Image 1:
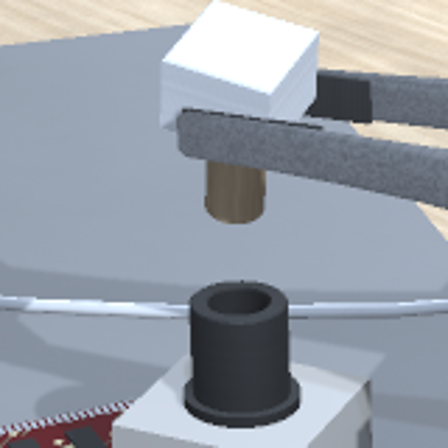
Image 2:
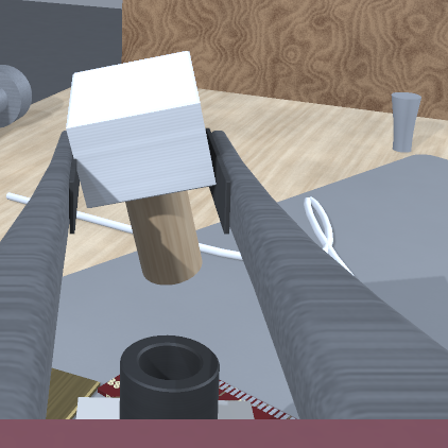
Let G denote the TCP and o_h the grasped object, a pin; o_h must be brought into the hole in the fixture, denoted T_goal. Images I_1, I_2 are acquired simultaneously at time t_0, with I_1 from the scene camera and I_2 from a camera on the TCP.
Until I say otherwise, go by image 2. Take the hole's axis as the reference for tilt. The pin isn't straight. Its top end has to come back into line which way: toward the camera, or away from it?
away
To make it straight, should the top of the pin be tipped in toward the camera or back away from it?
It should be tipped 10.7 degrees back away from the camera.
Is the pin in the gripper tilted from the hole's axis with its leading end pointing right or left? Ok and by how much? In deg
11.8° right
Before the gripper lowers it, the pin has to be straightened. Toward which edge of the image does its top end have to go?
Right
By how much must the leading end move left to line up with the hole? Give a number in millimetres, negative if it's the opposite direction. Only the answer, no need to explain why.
0
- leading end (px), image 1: (234, 205)
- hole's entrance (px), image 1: (238, 300)
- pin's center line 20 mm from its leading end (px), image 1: (237, 127)
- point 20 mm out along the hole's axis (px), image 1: (234, 211)
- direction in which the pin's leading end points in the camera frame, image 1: [0.02, 0.86, 0.51]
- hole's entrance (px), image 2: (169, 360)
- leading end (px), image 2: (172, 265)
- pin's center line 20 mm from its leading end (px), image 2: (152, 181)
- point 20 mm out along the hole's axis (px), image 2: (171, 271)
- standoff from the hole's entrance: 21 mm
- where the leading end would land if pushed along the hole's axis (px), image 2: (169, 360)
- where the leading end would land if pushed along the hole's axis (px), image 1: (238, 300)
